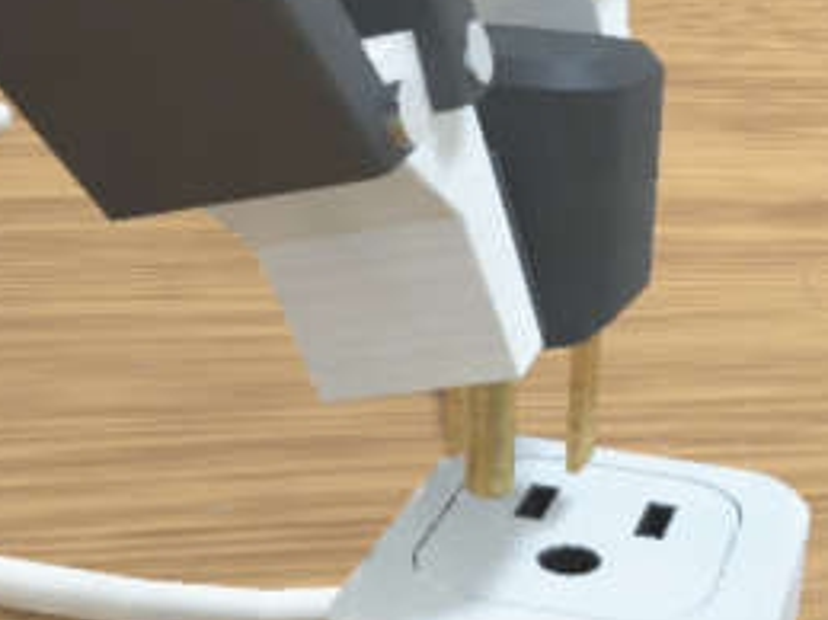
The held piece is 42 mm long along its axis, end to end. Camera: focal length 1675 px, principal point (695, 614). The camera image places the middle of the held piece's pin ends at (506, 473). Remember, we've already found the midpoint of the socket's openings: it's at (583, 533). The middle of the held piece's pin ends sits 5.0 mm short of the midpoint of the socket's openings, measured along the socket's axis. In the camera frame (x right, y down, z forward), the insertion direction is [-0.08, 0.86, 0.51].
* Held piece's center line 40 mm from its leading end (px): (520, 58)
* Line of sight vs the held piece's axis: 71°
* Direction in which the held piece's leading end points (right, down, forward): [-0.08, 0.91, 0.40]
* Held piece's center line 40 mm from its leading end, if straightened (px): (514, 67)
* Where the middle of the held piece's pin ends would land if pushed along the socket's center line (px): (505, 517)
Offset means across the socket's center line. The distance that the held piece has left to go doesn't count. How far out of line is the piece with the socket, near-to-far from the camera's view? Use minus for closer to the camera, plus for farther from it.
+2.7 mm
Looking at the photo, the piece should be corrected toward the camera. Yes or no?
Yes
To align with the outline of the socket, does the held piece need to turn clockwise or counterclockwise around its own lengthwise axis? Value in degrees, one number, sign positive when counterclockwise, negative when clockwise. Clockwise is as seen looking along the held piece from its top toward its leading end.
0
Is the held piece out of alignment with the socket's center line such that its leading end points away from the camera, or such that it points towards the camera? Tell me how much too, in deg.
Towards, 7°
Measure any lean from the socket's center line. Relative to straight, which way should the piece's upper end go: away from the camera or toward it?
Its upper end should go toward the camera.
